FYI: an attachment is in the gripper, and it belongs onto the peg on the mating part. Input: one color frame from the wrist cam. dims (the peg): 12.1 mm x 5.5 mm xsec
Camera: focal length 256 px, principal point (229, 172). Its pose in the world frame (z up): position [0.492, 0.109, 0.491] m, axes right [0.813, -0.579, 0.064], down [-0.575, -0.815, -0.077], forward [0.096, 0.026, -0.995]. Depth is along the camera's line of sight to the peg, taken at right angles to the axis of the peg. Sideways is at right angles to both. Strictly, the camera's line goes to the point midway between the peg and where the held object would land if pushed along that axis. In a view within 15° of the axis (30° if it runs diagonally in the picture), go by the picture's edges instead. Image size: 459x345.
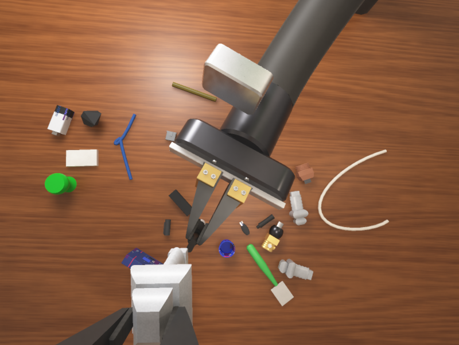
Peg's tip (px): (190, 245)
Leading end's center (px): (179, 261)
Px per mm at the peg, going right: 1.2
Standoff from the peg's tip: 48.6 mm
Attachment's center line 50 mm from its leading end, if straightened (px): (160, 301)
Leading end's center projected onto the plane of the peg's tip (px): (190, 239)
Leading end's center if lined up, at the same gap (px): (180, 269)
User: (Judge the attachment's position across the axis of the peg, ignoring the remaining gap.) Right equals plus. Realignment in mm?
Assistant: 2.9 mm
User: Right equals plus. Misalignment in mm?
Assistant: -2.9 mm
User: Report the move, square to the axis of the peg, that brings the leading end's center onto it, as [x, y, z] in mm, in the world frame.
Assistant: [-2.3, -4.7, -0.5]
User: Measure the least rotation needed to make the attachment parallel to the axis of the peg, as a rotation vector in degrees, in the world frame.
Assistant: [0, 0, 0]
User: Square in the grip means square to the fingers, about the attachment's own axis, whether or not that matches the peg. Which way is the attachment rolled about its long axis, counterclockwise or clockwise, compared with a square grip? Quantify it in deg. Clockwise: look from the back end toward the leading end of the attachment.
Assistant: 0°
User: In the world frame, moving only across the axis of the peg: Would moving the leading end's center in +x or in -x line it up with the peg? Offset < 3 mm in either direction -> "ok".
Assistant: ok
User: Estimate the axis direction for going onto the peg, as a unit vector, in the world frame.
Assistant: [0.10, 0.06, -0.99]
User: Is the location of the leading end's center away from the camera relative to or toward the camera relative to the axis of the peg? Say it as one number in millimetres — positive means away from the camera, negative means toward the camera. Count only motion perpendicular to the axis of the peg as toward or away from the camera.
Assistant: -4.4
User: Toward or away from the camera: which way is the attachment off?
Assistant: Toward the camera
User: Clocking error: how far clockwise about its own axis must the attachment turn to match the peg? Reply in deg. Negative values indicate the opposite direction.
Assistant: 29
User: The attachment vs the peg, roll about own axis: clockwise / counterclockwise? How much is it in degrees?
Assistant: Counterclockwise, 29°
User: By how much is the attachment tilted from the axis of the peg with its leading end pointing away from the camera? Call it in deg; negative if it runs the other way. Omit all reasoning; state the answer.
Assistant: 0
